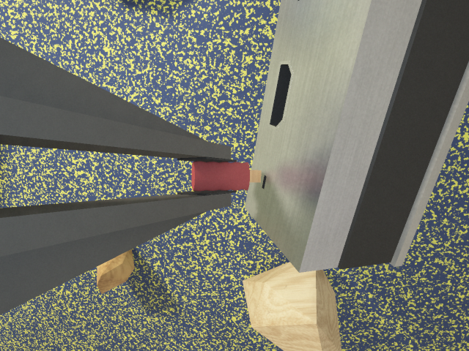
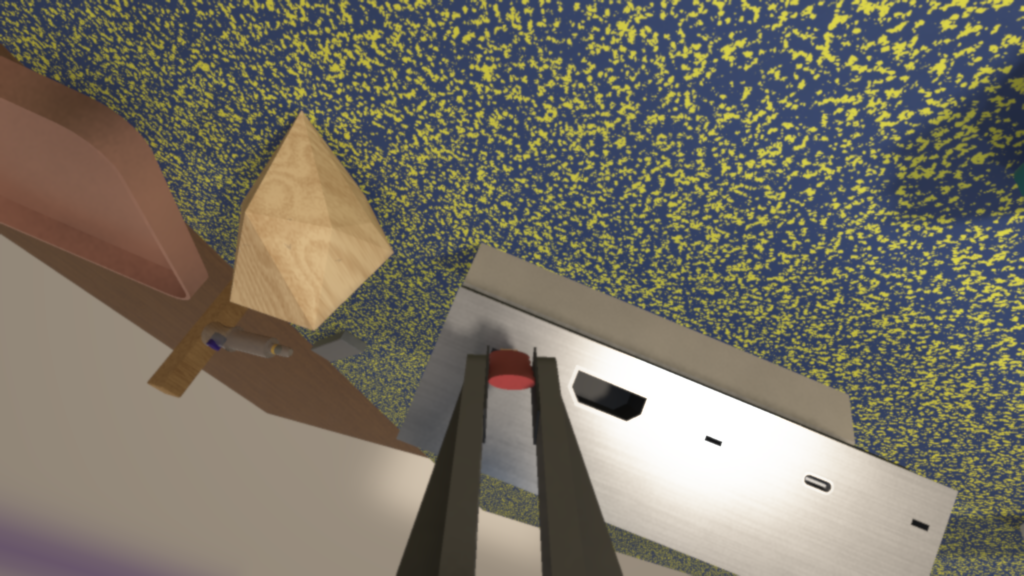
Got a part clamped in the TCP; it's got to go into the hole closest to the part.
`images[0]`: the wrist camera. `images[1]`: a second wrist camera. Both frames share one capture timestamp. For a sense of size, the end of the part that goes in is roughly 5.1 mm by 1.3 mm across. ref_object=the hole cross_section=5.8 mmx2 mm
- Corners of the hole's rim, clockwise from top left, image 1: x=264, y=174, x=266, y=176, x=264, y=189, x=261, y=187
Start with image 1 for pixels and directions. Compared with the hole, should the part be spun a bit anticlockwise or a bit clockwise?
clockwise
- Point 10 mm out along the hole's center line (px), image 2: x=501, y=359
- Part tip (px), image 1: x=260, y=176
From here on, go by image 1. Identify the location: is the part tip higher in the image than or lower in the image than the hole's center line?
Higher
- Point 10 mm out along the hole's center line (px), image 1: x=242, y=181
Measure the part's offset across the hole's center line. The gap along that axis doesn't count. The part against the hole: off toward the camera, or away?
away
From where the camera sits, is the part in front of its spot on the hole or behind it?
behind
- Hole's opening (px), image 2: x=500, y=354
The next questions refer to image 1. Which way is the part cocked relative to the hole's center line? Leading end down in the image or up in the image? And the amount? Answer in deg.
Up, 1°
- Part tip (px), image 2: x=508, y=351
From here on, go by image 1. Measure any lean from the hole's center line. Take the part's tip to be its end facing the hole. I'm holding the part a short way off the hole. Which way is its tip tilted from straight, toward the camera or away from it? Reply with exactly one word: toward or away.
away
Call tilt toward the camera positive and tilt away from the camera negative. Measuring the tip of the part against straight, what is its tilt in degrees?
-7°
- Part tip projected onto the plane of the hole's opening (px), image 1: x=262, y=176
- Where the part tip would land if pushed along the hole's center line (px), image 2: x=508, y=350
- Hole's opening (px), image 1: x=264, y=182
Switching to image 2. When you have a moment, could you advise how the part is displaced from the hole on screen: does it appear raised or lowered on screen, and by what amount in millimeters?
Raised, 1.1 mm
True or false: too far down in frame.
False
